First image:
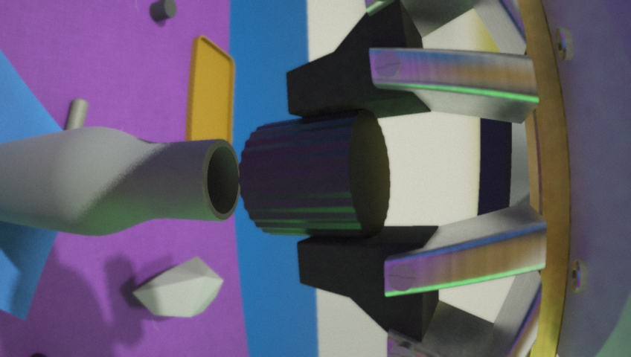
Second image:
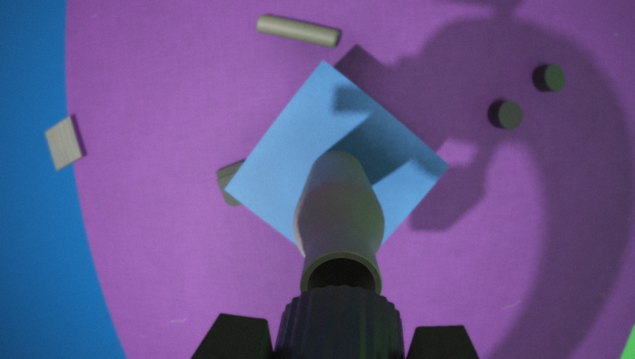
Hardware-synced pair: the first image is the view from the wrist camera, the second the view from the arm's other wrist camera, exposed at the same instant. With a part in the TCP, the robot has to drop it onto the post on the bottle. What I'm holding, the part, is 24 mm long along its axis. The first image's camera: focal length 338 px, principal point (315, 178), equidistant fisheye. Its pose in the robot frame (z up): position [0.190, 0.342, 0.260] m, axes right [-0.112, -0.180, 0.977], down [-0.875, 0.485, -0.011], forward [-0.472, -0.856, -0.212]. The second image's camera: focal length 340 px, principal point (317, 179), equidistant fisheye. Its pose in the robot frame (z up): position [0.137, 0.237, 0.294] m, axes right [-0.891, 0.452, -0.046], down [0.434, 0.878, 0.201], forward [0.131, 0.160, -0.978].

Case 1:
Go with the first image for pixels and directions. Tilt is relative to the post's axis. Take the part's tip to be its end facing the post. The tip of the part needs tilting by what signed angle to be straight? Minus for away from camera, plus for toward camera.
+16.1°
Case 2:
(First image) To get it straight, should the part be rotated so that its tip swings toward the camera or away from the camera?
Toward the camera
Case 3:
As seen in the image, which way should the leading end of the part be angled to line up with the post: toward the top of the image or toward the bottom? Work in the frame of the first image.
top
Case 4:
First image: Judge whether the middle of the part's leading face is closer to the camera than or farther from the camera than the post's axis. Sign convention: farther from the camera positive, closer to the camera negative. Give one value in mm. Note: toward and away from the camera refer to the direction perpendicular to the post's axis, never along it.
-1.5
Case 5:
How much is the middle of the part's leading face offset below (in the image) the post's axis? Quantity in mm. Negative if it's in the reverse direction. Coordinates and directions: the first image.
-0.1
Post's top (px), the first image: (224, 179)
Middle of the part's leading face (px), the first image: (275, 179)
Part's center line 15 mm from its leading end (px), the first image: (334, 175)
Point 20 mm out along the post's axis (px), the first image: (302, 179)
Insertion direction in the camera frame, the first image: [-0.98, 0.01, 0.21]
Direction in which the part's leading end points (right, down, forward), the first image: [-0.88, 0.05, 0.47]
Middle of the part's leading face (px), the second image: (341, 325)
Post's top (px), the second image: (341, 288)
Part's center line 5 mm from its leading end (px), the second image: (340, 344)
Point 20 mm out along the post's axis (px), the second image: (342, 337)
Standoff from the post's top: 14.0 mm
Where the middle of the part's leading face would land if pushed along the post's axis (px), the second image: (340, 293)
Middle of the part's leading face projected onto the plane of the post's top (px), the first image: (221, 179)
